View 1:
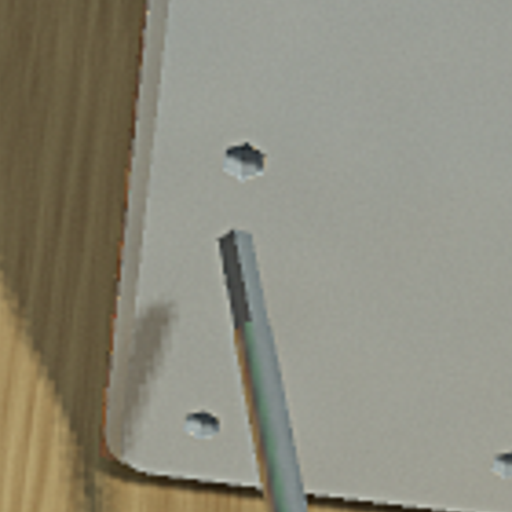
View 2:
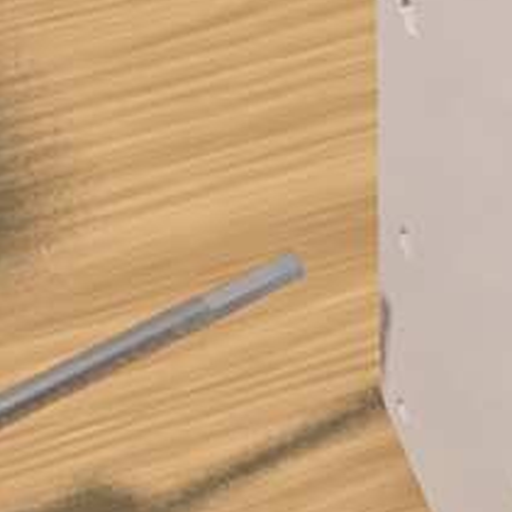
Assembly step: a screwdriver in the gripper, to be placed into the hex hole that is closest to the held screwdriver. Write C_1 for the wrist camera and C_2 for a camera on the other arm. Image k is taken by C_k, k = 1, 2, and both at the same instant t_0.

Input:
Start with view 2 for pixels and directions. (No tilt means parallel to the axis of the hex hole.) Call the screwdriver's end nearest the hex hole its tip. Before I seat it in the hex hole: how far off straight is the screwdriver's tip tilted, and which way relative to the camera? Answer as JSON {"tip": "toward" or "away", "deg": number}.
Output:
{"tip": "away", "deg": 4.6}
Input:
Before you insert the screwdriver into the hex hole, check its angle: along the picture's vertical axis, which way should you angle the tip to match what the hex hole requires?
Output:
Down
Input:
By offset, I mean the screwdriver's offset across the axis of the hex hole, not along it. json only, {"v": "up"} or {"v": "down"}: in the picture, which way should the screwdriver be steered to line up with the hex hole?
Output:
{"v": "down"}
